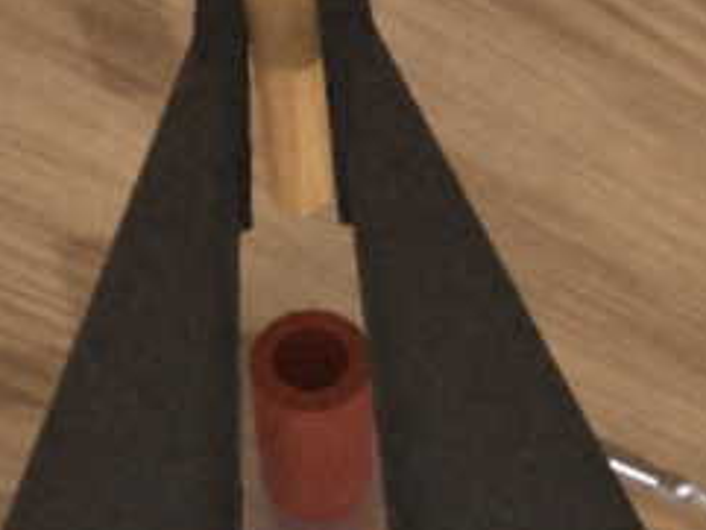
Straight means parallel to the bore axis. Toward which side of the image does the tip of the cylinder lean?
Right
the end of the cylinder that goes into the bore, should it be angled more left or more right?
left
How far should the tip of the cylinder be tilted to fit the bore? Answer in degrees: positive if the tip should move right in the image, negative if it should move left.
-2°
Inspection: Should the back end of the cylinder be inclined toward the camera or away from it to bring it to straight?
The back end should be inclined 9° away from the camera.
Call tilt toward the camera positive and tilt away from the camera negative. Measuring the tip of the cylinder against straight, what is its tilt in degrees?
-9°
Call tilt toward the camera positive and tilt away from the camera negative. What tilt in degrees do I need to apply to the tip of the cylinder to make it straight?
+9°
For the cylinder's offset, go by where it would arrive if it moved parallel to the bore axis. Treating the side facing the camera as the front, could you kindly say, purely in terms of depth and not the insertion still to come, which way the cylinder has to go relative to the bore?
Toward the front
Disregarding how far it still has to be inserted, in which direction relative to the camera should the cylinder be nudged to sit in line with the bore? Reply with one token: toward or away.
toward
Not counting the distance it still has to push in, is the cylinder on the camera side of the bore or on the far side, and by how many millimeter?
On the far side, 5.1 mm.
